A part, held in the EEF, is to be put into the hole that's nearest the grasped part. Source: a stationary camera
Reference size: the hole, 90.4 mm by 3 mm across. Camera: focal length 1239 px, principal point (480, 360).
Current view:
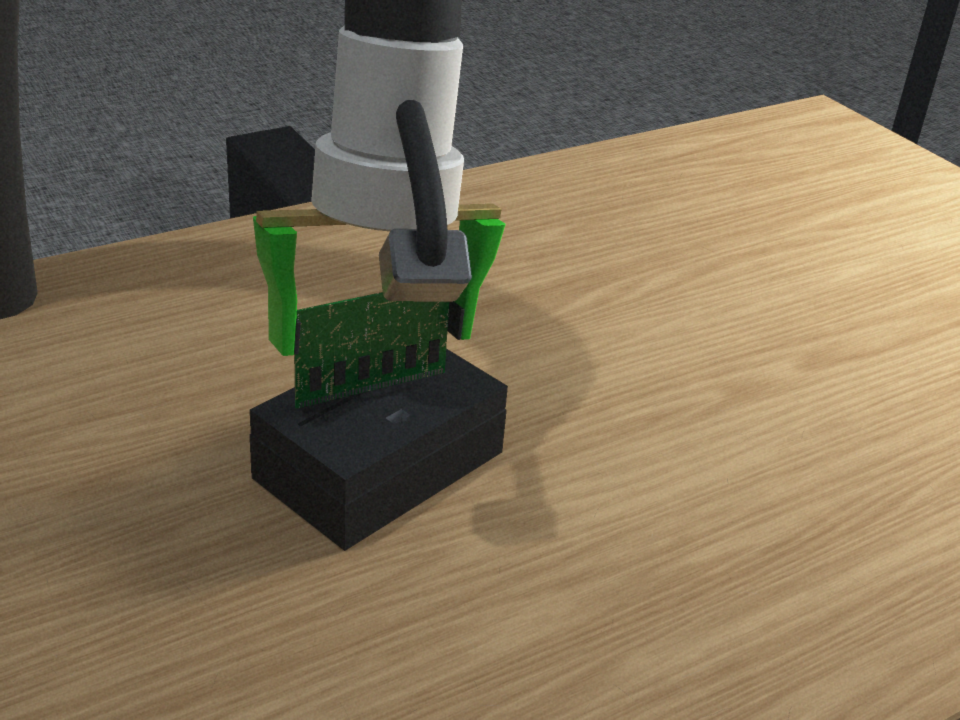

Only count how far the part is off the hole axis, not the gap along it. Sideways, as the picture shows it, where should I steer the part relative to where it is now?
Further left

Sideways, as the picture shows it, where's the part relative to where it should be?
Too far right

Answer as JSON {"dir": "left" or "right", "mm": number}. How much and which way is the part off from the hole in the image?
{"dir": "right", "mm": 5.6}

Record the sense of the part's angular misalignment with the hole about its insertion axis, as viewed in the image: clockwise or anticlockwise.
clockwise

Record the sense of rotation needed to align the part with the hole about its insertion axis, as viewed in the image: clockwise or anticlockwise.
anticlockwise

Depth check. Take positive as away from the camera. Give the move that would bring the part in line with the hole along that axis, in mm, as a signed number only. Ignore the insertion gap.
+6.0

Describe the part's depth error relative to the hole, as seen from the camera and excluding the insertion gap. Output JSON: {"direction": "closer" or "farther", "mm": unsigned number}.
{"direction": "closer", "mm": 6.0}

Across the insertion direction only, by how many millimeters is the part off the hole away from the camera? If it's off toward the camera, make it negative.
-6.0 mm
